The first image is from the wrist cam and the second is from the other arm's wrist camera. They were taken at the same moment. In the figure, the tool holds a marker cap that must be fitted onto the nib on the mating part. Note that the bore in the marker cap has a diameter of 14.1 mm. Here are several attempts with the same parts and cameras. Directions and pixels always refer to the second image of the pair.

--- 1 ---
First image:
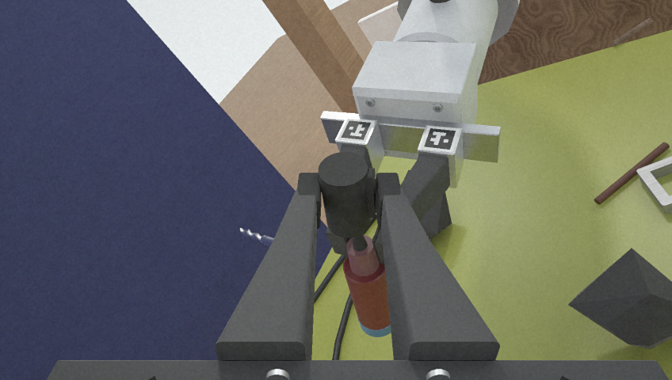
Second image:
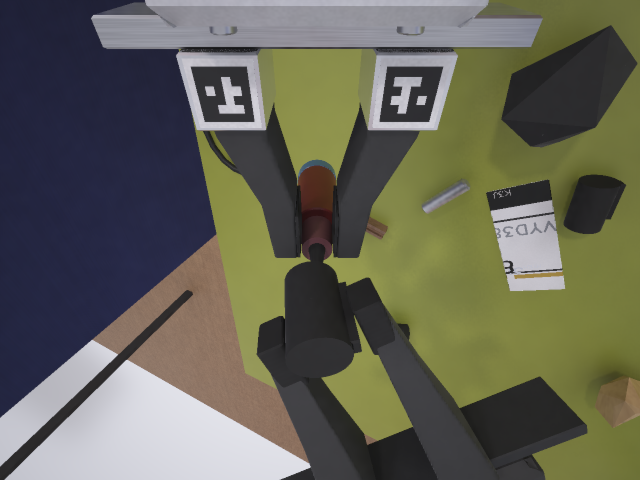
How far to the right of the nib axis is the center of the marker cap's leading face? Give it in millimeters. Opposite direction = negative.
-2

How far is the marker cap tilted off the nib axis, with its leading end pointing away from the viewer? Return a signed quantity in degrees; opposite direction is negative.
0.9
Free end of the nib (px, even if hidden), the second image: (317,266)
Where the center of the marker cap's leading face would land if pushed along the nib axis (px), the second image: (311,267)

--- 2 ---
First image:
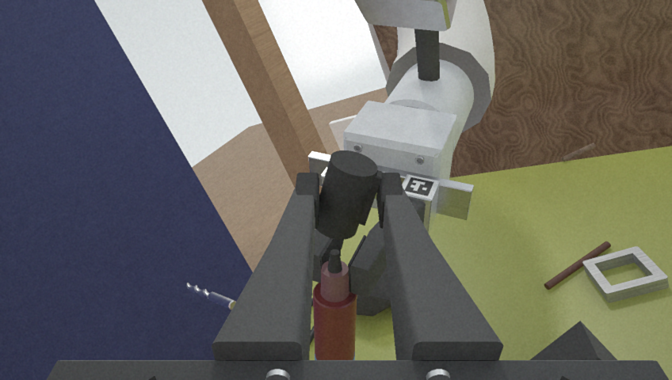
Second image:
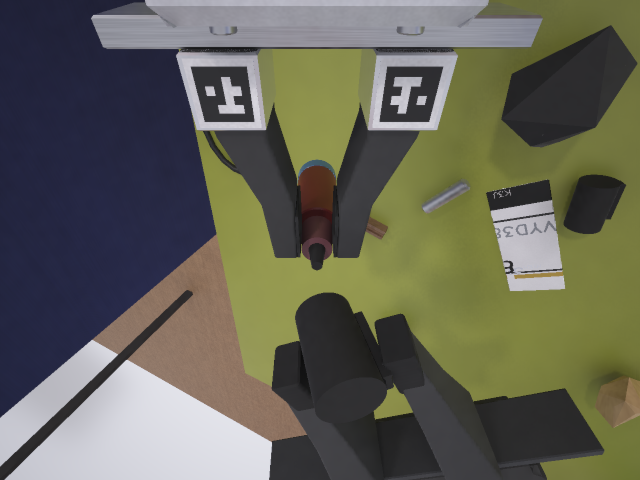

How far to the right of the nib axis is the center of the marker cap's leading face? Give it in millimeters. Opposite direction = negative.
2

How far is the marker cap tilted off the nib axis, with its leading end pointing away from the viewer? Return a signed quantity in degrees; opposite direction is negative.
5.0
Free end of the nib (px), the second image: (317,266)
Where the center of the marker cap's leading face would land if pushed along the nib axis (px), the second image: (322,275)

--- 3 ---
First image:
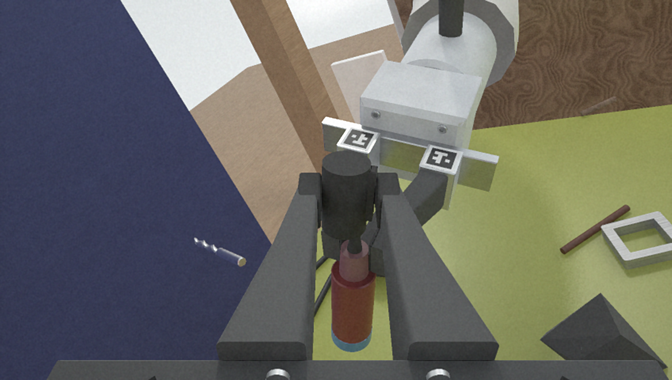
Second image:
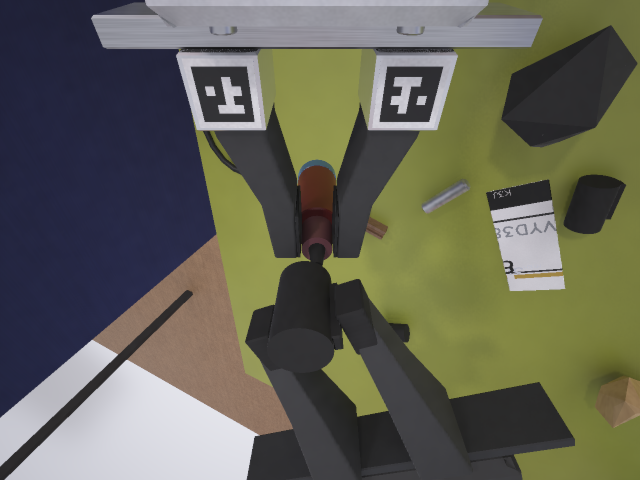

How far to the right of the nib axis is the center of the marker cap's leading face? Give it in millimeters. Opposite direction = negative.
-4

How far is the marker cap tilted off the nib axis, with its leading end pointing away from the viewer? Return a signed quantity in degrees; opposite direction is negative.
5.4
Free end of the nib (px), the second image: (317,266)
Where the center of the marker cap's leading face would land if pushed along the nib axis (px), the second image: (306,271)

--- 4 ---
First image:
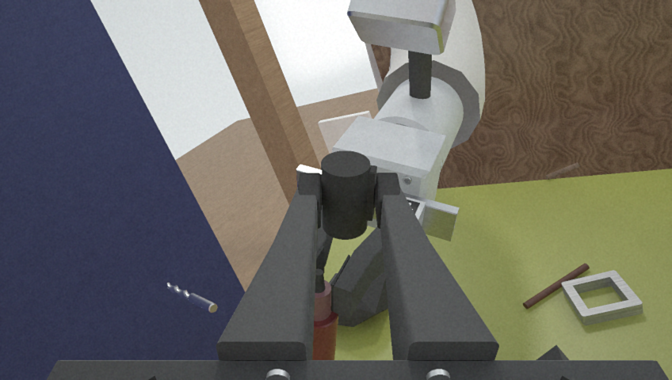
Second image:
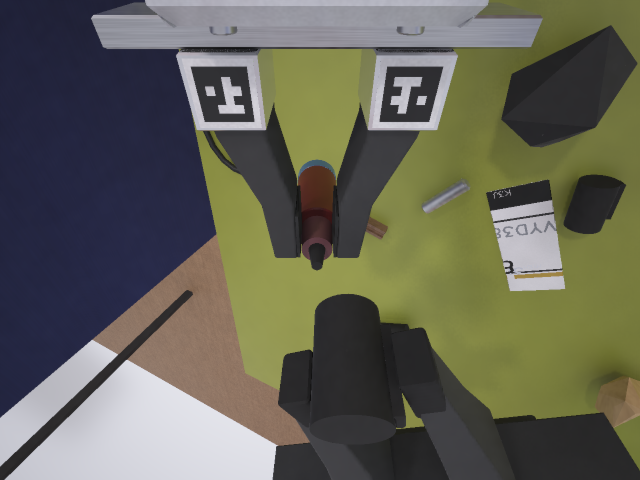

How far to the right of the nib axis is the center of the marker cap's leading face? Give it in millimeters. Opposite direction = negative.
9

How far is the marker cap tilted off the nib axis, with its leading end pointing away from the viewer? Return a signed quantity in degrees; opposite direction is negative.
-3.9
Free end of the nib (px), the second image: (317,266)
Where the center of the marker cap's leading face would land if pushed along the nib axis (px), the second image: (341,256)

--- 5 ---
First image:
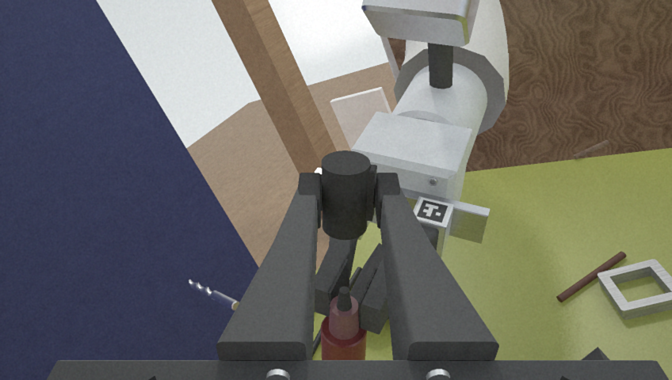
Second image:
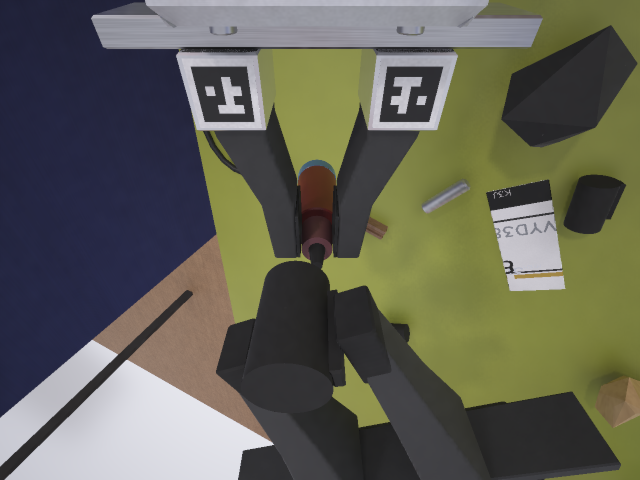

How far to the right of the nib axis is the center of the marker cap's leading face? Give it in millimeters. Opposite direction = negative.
-6

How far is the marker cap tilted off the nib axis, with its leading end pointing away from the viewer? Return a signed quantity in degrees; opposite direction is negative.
2.0
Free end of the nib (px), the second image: (317,266)
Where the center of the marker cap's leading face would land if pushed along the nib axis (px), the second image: (300,237)
